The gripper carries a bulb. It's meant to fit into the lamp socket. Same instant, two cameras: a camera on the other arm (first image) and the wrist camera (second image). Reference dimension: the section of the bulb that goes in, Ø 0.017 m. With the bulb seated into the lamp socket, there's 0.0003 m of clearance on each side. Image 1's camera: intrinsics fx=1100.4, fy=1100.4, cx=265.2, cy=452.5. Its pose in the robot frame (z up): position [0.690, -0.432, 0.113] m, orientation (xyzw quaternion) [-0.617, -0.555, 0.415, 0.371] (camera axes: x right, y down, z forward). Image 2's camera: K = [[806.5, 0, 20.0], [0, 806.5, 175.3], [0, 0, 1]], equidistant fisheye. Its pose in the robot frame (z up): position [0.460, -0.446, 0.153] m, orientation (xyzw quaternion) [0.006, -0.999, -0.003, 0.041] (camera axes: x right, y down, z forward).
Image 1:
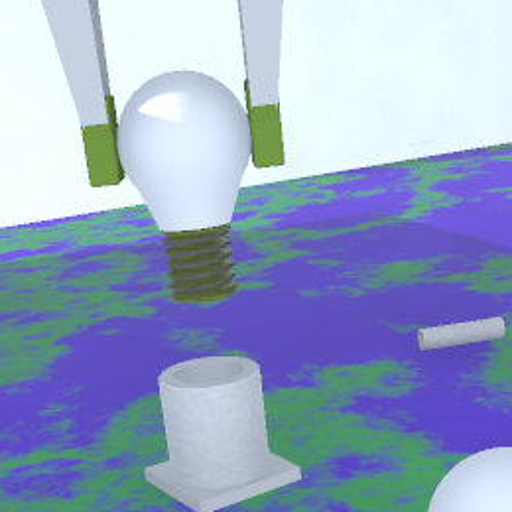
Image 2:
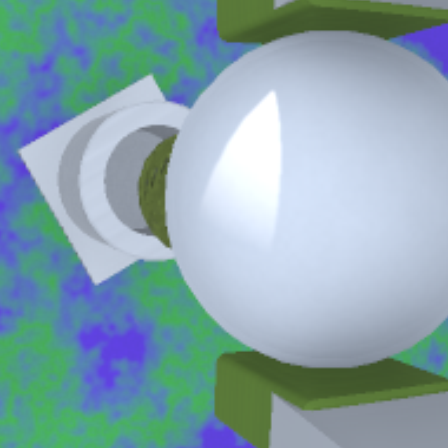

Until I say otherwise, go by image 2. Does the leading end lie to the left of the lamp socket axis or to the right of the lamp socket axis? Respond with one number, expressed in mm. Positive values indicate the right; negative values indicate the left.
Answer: 0
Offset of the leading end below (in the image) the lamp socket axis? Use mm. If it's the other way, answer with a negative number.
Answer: 1
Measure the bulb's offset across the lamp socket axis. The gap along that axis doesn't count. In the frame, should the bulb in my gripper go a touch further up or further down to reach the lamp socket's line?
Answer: up
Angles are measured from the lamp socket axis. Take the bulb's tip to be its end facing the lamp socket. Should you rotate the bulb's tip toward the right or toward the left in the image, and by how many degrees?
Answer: Toward the right, 3°
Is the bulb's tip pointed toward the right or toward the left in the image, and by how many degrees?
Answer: Toward the left, 3°
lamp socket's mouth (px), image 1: (208, 371)
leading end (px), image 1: (204, 295)
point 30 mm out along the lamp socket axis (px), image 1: (193, 252)
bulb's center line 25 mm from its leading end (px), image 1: (190, 190)
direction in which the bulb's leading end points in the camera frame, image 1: [0.11, 0.94, 0.32]
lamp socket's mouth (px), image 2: (158, 180)
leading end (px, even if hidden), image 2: (195, 192)
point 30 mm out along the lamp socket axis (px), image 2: (220, 183)
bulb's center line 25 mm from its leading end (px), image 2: (277, 196)
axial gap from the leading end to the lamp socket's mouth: 19 mm
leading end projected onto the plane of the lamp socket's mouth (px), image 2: (159, 188)
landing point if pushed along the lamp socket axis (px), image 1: (213, 370)
